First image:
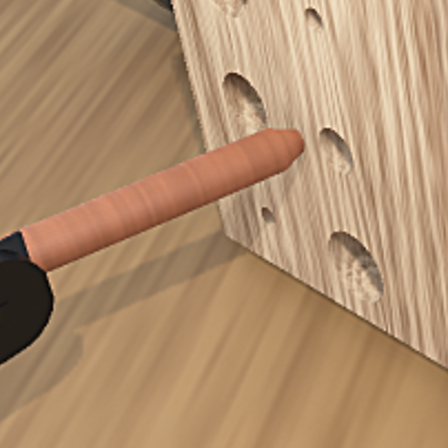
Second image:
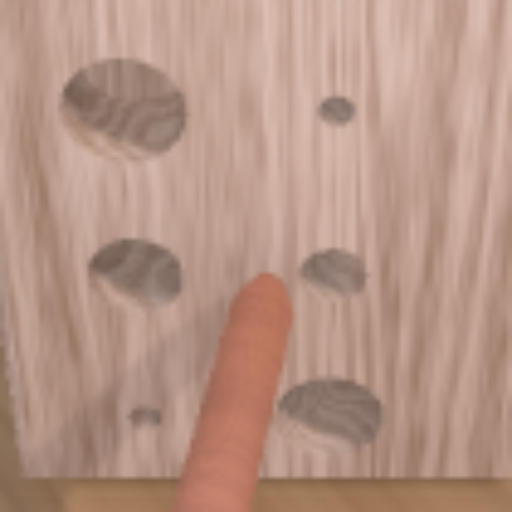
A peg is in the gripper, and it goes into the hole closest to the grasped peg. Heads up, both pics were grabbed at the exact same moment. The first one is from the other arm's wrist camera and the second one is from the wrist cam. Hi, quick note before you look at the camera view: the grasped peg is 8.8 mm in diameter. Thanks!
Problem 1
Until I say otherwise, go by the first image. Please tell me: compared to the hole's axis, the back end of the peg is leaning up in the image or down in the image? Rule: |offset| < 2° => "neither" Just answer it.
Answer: up
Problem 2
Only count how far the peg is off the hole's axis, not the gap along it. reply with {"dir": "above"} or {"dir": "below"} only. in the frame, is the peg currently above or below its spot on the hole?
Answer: {"dir": "above"}
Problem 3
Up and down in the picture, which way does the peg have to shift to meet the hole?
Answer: Down
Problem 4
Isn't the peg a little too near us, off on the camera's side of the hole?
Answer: No
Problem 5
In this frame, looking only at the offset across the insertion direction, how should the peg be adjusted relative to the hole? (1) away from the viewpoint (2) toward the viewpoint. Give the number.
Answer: 2
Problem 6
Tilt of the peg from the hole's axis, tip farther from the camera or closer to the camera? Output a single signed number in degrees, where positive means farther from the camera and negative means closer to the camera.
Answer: -8
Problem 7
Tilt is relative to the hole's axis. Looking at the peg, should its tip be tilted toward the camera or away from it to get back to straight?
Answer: away
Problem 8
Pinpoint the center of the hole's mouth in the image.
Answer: [336, 151]
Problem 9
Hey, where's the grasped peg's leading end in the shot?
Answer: [299, 140]
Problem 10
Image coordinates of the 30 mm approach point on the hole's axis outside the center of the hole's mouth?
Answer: [208, 223]
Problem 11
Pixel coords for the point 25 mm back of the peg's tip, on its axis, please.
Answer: [181, 189]
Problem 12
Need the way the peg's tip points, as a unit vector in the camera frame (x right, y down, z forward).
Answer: [0.79, -0.42, 0.45]
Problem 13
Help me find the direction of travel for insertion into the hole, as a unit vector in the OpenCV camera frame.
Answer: [0.68, -0.49, 0.55]
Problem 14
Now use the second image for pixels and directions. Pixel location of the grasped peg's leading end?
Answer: [268, 285]
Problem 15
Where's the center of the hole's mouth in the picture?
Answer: [332, 276]
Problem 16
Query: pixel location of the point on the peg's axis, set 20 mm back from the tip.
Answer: [241, 391]
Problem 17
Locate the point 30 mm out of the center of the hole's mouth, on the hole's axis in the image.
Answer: [342, 443]
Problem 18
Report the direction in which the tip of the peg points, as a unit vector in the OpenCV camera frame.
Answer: [0.18, -0.50, 0.85]
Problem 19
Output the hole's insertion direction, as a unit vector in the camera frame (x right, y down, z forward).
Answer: [0.01, -0.50, 0.87]
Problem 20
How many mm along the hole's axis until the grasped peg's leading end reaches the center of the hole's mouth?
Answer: 2 mm
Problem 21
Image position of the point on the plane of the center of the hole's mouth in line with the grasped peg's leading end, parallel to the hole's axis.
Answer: [268, 277]
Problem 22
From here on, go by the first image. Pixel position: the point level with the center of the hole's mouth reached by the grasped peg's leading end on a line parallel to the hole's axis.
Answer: [305, 136]
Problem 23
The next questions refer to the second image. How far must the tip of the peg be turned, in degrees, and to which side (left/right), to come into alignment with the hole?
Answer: 10 degrees, left
